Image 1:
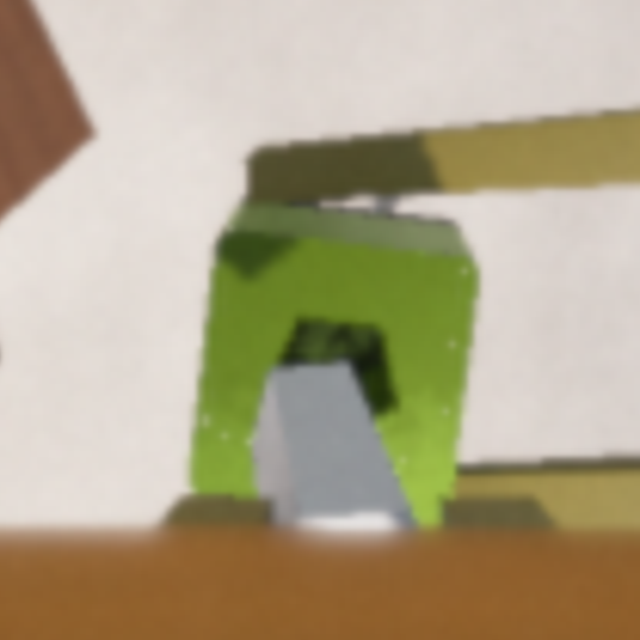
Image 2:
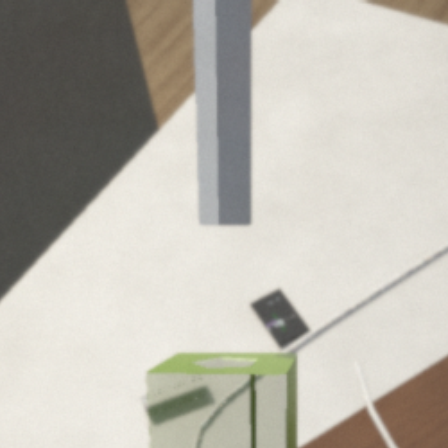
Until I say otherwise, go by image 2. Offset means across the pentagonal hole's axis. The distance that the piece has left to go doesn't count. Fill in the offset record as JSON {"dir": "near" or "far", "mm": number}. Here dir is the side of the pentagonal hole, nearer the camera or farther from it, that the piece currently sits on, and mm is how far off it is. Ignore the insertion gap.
{"dir": "far", "mm": 1.5}
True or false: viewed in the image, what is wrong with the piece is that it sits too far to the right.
True
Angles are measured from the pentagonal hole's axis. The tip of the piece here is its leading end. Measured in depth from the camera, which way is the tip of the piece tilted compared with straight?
Away from the camera
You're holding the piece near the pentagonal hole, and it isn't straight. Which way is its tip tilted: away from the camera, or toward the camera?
away
